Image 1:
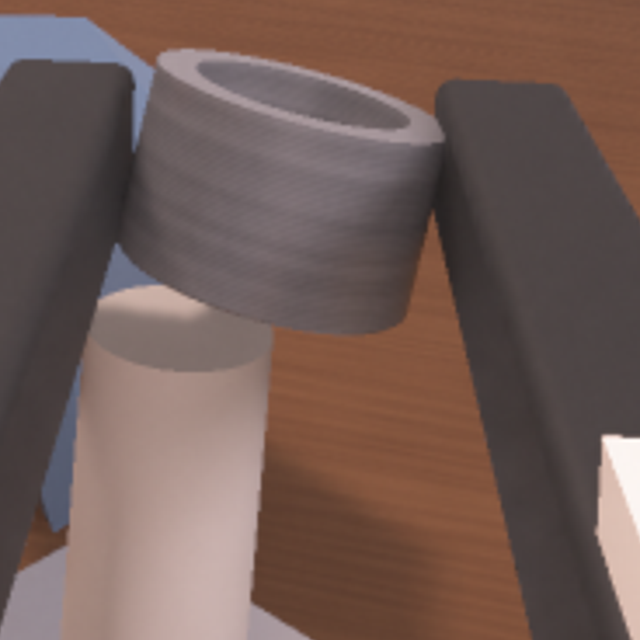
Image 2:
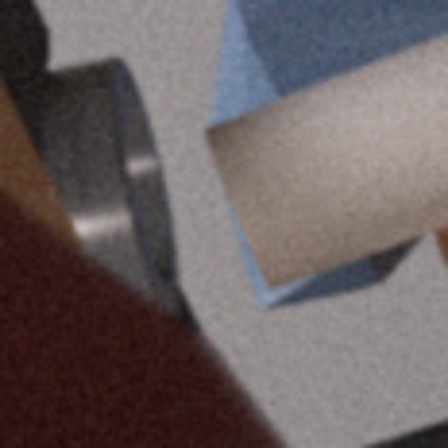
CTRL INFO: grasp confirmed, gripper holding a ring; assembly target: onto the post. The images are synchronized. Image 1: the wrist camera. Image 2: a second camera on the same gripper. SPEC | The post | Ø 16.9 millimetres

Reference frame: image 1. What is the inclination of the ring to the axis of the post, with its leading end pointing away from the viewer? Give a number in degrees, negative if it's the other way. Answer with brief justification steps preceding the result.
If it were straight, the ring would be seen about 67° from end-on
It's seen about 73° from end-on
Its back end leans 73 - 67 = 6° away from the viewer, so its leading end points toward the viewer
Answer: -6

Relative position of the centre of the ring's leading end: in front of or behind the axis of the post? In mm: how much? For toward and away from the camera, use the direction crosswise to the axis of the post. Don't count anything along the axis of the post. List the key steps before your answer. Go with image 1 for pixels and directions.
Image 1: leading end at (259, 270), post at (179, 326)
Image 2: leading end at (147, 183), post at (237, 207)
Let g be the gap along the axis, d the offset away from image 1's camera, and s the offset to the right in image 1
s ≈ 6.6 mm
In image 1 it looks 5.0 mm out along the axis: 0.91 g + 0.42 d - 0.01 s = 5.0
In image 2 it looks 7.3 mm out along the axis: 1.0 g - 0.05 d + 0.02 s = 7.3
Solving: g = 7.0 mm, d = -3.1 mm
Answer: in front, 3.1 mm

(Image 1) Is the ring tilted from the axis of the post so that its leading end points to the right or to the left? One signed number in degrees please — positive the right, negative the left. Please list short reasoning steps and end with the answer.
Leading end at (259, 270)
10 mm back along its center line: (286, 158)
If it were straight, that would be at (269, 158)
The difference has a component of 17.6 px to the right
At about 11.61 px/mm, that's 17.6 / 11.61 = 1.5 mm
Its back end leans asin(1.5 / 10) = 9° that way, so its leading end points to the left
Answer: -9
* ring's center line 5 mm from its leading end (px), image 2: (99, 192)
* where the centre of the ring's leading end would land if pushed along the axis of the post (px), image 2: (213, 158)
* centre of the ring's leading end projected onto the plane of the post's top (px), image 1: (253, 348)
